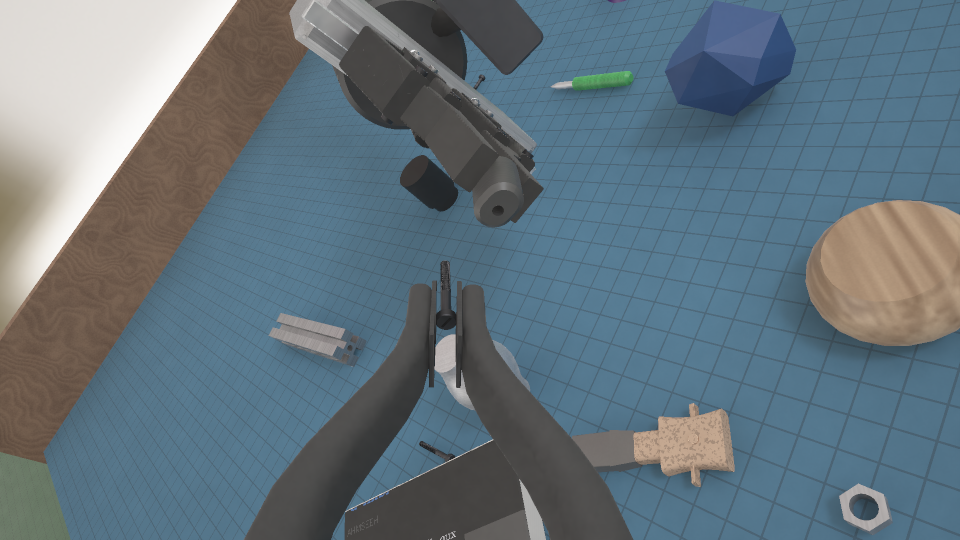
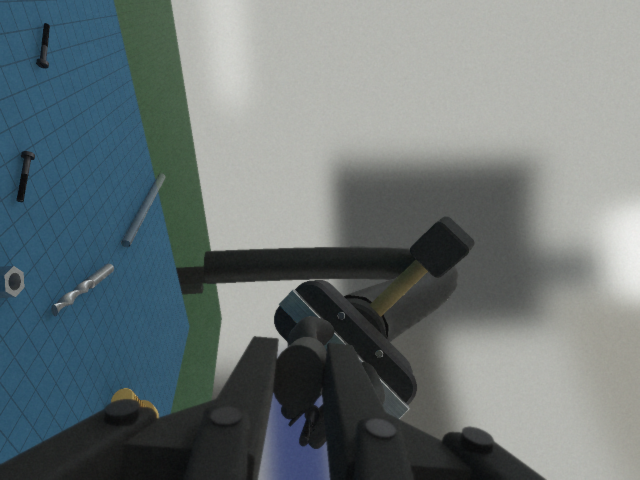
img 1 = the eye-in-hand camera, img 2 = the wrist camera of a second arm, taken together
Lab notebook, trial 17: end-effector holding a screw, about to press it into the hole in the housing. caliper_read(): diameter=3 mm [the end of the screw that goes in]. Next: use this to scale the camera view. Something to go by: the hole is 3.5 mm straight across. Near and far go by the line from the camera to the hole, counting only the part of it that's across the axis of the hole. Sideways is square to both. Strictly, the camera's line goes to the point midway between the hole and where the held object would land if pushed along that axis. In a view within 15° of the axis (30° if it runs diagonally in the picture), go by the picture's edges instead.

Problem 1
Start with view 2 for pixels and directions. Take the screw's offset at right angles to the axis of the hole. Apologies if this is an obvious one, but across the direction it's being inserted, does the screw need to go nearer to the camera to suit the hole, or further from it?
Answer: nearer

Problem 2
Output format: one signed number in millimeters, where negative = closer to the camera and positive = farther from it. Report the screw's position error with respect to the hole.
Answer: 21.1
